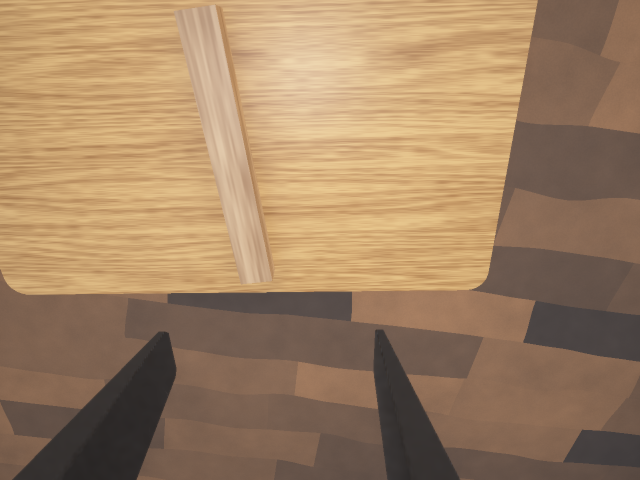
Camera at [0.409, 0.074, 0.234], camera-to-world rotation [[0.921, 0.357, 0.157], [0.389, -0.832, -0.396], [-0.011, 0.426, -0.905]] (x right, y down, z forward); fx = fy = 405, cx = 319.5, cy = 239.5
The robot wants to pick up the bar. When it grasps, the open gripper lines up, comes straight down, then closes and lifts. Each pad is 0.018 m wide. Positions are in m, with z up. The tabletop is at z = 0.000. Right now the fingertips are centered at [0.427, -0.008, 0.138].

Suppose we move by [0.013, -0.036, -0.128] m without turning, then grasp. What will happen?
A finger hits the bar on the way in.

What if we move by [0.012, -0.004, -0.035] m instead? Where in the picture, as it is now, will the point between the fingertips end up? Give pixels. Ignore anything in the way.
[309, 307]

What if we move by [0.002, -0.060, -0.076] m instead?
[254, 336]

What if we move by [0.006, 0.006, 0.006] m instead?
[296, 356]
